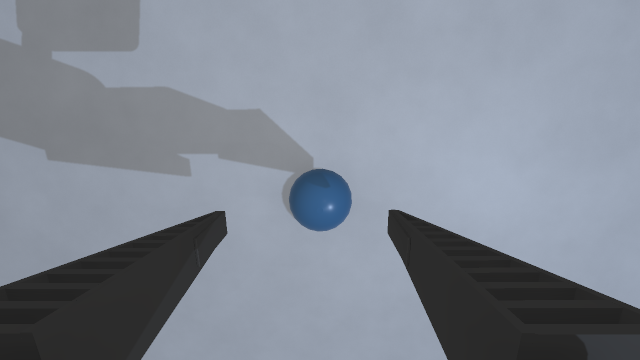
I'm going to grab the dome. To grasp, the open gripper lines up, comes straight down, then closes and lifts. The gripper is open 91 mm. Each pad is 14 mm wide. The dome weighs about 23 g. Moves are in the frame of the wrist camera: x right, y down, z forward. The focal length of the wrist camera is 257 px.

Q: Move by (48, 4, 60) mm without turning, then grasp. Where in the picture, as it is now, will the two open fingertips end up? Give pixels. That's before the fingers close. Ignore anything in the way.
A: (313, 215) and (428, 214)

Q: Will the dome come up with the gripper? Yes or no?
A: No

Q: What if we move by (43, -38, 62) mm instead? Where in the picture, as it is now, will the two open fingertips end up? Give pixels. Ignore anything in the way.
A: (307, 162) and (420, 161)

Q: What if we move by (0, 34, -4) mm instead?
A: (223, 285) and (389, 285)

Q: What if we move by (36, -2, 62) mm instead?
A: (299, 207) and (412, 206)
